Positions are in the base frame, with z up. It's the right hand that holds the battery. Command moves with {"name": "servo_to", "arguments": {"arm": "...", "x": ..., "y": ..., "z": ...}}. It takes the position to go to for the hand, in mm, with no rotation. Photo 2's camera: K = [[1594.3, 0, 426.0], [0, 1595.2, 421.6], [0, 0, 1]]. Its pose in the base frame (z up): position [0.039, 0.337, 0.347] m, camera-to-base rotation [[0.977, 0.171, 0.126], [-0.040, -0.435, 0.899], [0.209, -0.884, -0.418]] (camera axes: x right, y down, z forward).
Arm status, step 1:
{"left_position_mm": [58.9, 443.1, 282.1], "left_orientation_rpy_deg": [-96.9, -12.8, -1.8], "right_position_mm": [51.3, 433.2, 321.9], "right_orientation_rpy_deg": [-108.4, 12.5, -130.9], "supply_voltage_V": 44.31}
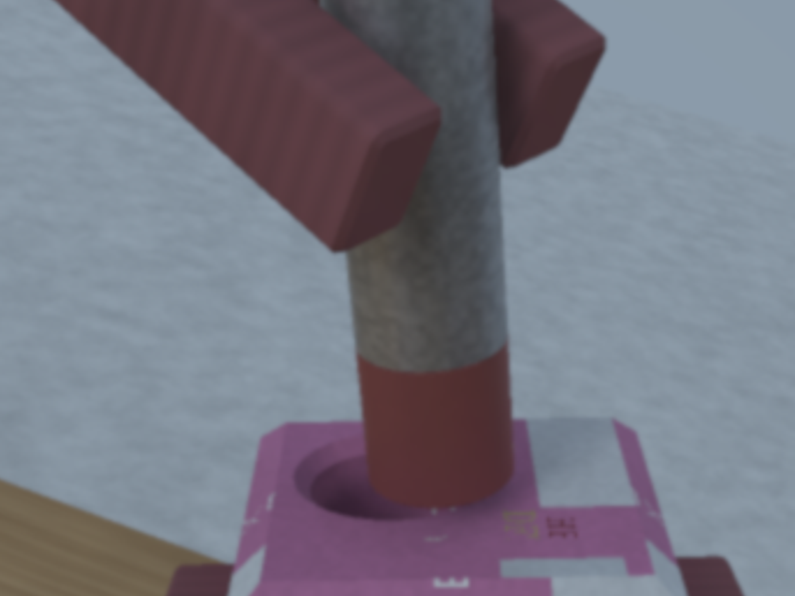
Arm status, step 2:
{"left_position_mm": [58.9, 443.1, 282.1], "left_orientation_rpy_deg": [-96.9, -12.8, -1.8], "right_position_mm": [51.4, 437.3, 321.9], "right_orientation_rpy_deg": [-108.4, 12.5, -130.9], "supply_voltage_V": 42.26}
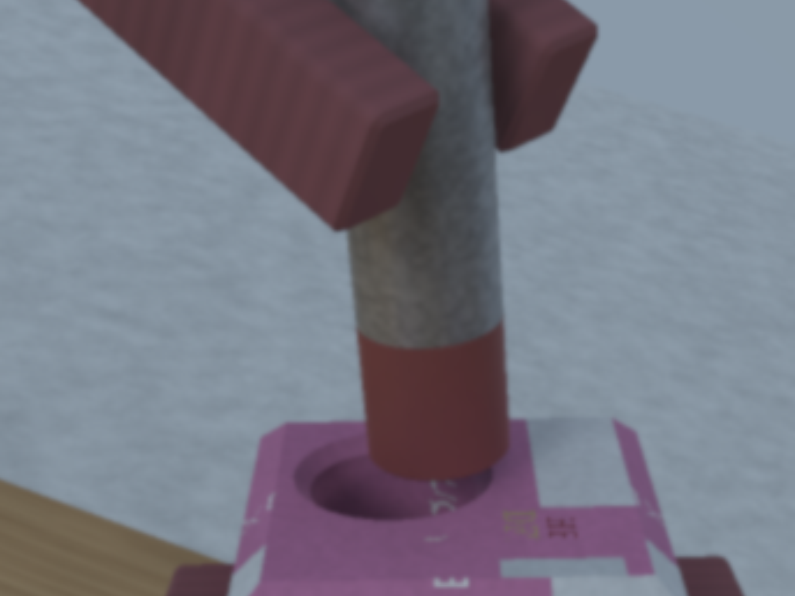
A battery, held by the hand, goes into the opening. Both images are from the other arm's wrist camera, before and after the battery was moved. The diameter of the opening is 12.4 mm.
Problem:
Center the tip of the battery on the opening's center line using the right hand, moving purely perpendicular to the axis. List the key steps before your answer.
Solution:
Now at [51.4, 437.3, 321.9]
Move by [-3.4, -0.6, -0.7]
x: 51.4 - 3.4 = 48.0
y: 437.3 - 0.6 = 436.7
z: 321.9 - 0.7 = 321.2
So: {"name": "servo_to", "arguments": {"arm": "right", "x": 48.0, "y": 436.7, "z": 321.2}}
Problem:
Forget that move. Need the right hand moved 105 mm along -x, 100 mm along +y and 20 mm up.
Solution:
{"name": "servo_to", "arguments": {"arm": "right", "x": -53.6, "y": 537.3, "z": 341.9}}
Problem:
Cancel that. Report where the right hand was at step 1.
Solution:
[51.3, 433.2, 321.9]
